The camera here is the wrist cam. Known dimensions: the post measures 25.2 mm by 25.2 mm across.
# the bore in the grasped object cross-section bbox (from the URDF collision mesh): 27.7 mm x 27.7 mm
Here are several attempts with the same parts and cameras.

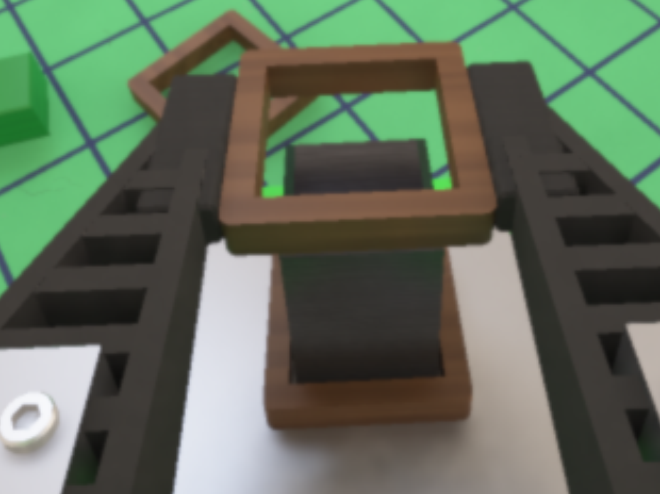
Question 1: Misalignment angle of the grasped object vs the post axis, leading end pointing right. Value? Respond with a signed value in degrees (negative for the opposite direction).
0
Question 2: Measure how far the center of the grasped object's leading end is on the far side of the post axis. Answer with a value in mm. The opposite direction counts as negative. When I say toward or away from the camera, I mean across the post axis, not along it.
-2.6
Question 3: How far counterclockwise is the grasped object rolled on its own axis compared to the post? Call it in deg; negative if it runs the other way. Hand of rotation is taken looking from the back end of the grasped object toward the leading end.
-1
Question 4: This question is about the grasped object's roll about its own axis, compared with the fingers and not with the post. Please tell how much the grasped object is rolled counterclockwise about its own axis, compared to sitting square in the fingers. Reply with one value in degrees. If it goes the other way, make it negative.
0
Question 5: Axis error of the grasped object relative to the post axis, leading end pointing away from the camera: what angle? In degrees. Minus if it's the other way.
3
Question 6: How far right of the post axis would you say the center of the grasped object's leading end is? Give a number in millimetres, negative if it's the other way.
-0.2
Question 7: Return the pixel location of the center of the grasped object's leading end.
(355, 154)
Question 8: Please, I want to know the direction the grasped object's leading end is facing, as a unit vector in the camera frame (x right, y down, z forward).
[0.04, 0.78, 0.63]

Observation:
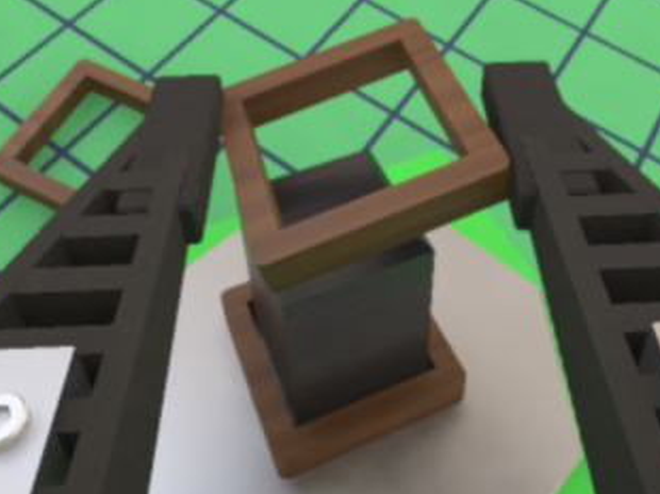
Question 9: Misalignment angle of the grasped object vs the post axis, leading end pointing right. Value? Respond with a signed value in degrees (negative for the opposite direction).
11
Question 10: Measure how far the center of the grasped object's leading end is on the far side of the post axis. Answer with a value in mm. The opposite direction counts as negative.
1.4
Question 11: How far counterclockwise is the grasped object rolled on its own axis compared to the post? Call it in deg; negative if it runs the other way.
-6
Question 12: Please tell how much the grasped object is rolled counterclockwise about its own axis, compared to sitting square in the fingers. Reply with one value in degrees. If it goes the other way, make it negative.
16
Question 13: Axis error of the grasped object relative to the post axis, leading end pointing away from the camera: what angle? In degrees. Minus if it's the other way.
4
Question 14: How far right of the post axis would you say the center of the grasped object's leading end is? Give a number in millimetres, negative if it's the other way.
4.6
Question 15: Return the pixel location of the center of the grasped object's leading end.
(356, 155)
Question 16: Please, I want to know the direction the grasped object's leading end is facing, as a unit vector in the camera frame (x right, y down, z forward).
[0.22, 0.72, 0.65]

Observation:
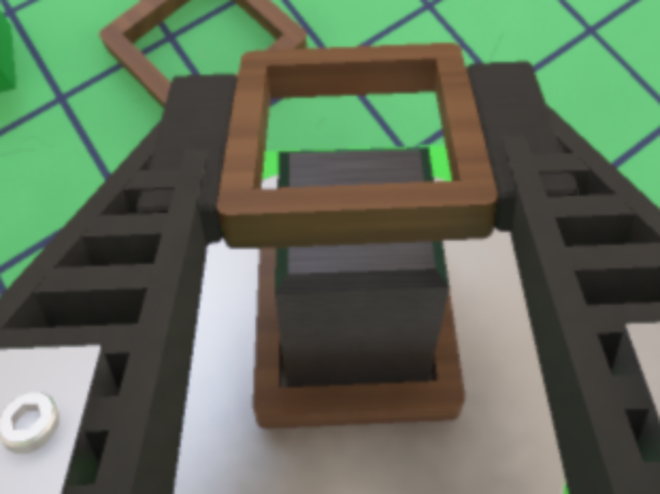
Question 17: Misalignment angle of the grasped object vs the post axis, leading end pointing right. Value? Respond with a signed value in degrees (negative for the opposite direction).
3
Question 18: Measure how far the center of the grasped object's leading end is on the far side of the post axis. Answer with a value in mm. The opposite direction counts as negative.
6.2
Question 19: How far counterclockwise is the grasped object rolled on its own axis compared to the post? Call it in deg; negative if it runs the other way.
-1
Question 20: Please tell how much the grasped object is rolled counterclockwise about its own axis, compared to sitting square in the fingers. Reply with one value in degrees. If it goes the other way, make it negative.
0
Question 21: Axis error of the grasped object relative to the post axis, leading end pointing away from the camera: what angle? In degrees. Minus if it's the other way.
-10
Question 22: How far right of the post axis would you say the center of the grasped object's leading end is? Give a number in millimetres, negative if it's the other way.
-0.7
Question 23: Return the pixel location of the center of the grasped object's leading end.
(355, 152)
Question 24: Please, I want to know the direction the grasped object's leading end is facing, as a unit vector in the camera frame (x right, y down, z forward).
[0.04, 0.81, 0.59]
